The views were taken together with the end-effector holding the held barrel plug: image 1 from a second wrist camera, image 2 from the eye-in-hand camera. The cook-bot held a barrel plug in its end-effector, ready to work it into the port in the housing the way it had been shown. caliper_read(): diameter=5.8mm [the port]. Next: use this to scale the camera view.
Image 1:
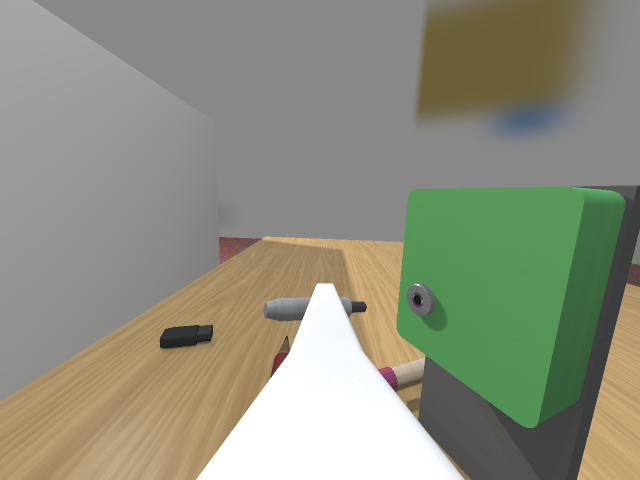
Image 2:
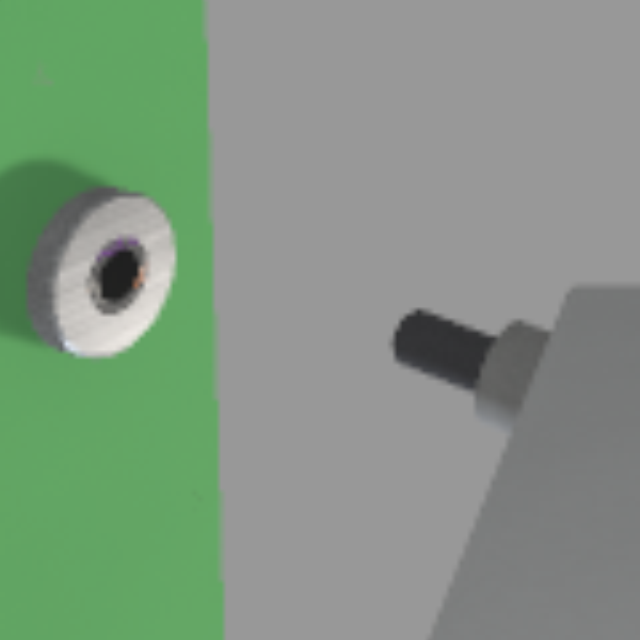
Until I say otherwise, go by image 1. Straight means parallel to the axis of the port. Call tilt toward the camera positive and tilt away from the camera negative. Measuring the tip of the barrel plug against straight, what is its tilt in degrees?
-4°

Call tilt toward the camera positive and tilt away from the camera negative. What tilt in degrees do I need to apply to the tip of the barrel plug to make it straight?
+4°

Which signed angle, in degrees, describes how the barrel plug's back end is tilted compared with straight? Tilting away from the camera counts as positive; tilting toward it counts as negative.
-4°

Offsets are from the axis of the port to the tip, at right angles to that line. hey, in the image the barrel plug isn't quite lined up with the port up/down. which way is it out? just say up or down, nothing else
up

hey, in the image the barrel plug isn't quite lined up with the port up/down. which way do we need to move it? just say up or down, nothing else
down

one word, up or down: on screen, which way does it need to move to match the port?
down

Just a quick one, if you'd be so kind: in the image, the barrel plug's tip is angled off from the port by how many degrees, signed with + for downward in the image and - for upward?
+6°

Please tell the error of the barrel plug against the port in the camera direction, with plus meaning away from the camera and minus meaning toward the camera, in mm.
+2.4 mm

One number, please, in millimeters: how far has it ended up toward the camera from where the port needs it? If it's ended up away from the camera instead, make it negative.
-2.4 mm
